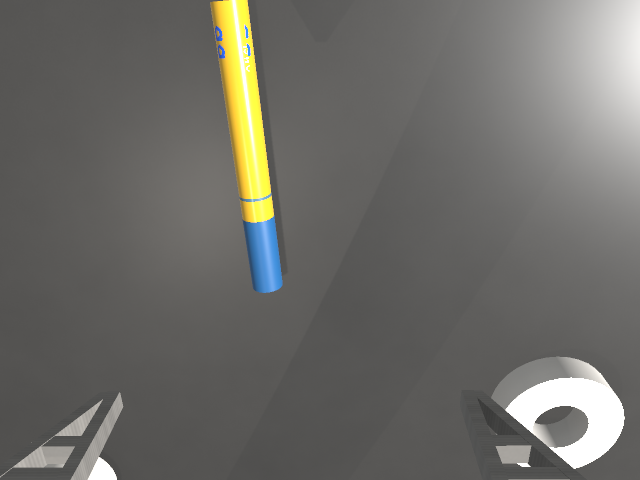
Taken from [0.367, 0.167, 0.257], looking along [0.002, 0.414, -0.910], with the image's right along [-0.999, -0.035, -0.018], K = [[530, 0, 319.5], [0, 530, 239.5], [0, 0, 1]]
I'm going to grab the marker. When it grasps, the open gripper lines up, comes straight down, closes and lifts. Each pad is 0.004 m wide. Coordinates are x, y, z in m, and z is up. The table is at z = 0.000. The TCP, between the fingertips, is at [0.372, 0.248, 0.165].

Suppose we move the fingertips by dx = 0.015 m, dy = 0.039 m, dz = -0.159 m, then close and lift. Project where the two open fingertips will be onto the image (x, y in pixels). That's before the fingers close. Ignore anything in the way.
[210, 249] and [353, 248]

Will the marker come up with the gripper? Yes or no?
Yes

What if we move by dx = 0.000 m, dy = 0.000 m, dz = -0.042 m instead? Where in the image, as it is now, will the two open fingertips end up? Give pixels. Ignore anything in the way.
[172, 300] and [428, 298]

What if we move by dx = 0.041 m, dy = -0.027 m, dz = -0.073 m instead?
[66, 177] and [294, 173]

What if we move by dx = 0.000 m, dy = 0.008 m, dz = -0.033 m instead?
[166, 342] and [430, 340]

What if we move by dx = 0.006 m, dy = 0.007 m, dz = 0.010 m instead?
[79, 455] and [435, 454]

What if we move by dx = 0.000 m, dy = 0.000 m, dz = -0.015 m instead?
[143, 356] and [446, 355]

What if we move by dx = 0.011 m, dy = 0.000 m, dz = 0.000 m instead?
[73, 397] and [411, 395]
